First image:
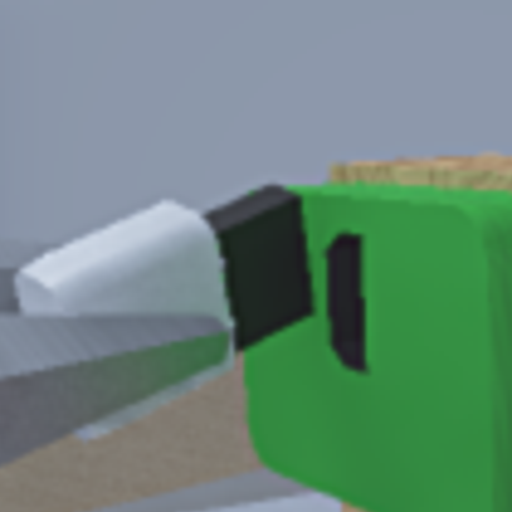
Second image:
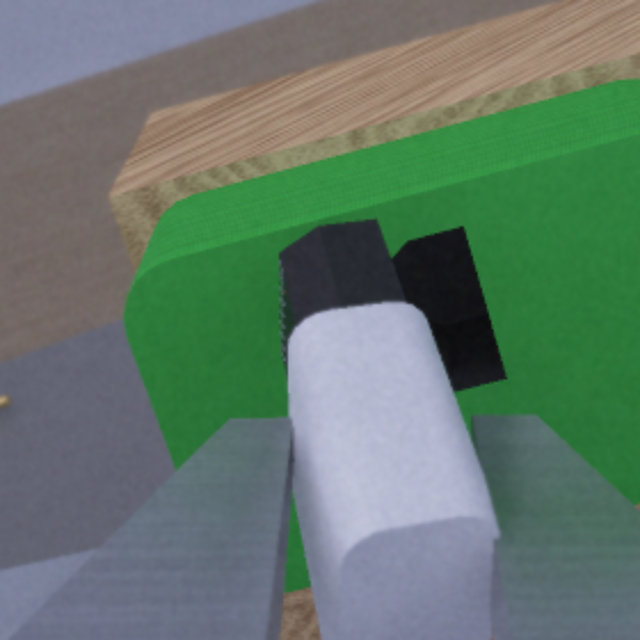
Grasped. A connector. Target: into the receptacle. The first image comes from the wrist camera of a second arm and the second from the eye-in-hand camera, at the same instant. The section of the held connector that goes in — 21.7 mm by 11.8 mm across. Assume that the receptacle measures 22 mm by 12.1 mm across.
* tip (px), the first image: (286, 243)
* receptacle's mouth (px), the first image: (345, 301)
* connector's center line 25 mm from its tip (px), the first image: (163, 303)
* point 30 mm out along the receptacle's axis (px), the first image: (171, 321)
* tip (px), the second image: (327, 294)
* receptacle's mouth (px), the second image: (439, 315)
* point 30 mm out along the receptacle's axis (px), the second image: (456, 455)
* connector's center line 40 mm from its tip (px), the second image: (403, 571)
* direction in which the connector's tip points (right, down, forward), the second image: [-0.22, -0.47, 0.86]
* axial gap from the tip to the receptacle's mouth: 4 mm
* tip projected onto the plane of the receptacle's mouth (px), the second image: (328, 280)
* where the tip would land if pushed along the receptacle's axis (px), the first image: (307, 242)
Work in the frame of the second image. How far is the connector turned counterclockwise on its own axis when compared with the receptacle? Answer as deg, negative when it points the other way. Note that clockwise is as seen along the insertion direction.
-15
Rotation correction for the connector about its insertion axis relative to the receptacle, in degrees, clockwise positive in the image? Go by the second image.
-15
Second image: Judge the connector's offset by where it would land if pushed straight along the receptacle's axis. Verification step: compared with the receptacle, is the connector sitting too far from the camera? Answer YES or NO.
NO
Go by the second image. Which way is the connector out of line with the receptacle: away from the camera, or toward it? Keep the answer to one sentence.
It is out of line toward the camera.
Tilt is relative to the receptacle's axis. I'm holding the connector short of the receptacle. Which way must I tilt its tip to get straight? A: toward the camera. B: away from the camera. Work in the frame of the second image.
B
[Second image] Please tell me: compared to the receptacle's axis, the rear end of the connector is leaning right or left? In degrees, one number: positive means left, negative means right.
-11
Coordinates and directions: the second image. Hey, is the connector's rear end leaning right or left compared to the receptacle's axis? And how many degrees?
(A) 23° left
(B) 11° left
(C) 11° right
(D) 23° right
C
